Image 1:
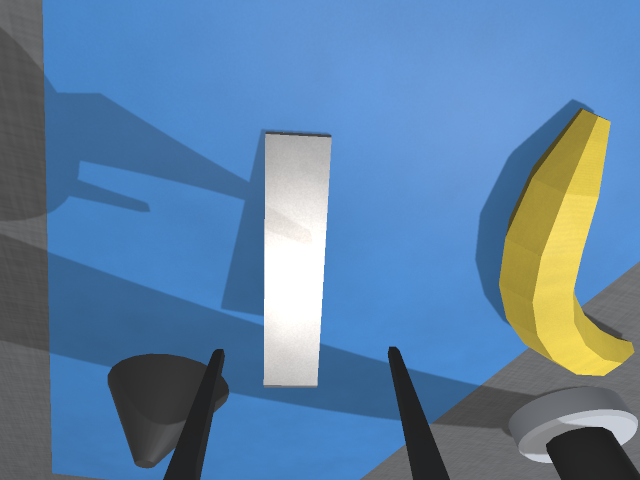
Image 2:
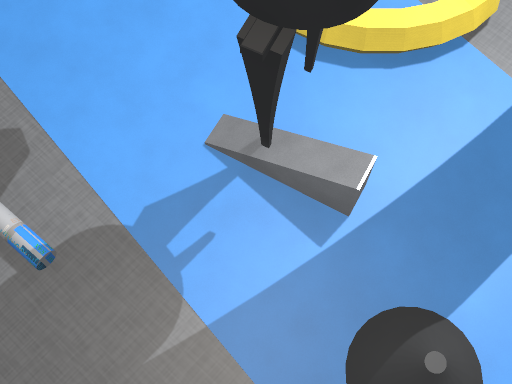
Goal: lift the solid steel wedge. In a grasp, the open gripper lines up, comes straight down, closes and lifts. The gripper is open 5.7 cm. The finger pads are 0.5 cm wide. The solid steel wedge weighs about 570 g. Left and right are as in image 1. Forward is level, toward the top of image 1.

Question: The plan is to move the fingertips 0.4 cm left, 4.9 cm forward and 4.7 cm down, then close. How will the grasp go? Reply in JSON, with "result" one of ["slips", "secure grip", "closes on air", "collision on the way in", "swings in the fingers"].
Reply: {"result": "closes on air"}
